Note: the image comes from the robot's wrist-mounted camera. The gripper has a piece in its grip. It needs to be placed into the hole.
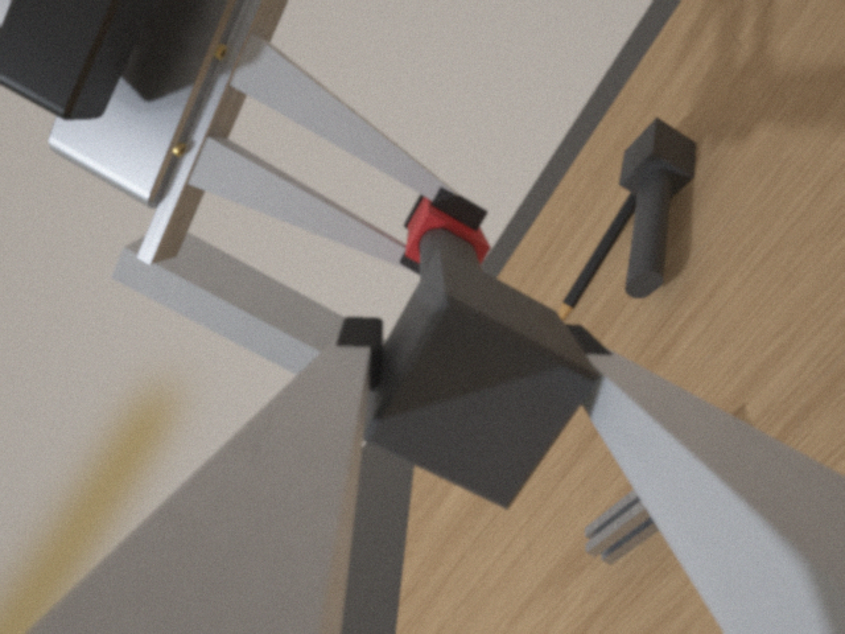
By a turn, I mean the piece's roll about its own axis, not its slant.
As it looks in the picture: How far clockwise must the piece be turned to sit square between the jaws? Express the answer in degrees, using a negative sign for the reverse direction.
-26
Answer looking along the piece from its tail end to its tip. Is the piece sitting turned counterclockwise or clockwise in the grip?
clockwise
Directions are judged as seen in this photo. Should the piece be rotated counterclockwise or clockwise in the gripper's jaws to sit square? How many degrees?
26° counterclockwise
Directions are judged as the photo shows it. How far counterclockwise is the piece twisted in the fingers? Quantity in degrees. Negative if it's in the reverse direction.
-26
